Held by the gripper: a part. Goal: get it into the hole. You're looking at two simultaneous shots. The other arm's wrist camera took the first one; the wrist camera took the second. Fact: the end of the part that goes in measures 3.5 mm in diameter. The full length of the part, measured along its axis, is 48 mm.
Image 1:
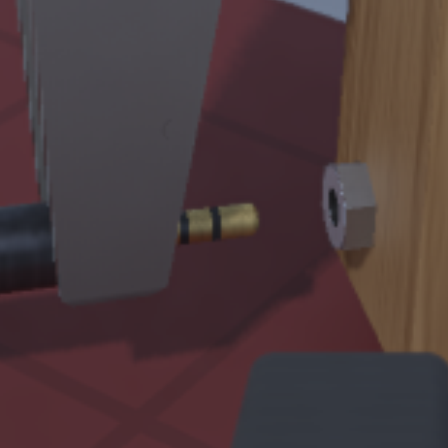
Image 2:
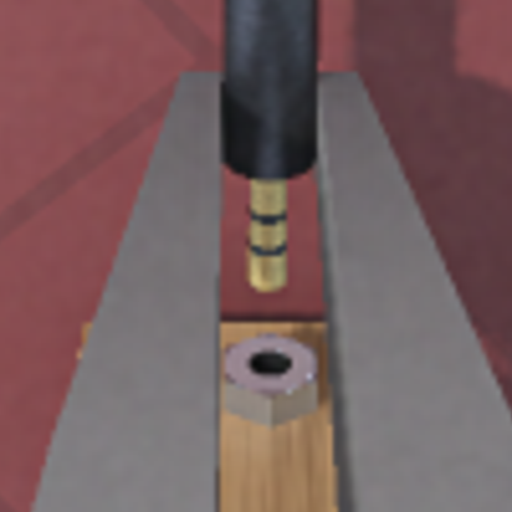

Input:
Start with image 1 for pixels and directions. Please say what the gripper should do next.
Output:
It's lined up and straight, so guide it straight in.
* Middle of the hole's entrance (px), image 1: [333, 207]
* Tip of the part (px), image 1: [255, 218]
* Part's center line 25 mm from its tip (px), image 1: [23, 247]
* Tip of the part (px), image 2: [267, 284]
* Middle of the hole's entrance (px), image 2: [270, 363]
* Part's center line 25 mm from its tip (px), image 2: [270, 50]
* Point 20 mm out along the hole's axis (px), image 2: [271, 184]
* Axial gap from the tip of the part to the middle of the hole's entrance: 9.0 mm
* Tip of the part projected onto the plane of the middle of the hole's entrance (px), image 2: [266, 364]
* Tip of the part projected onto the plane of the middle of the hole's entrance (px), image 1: [334, 208]
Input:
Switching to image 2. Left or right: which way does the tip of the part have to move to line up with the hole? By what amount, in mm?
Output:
Right, 0.3 mm
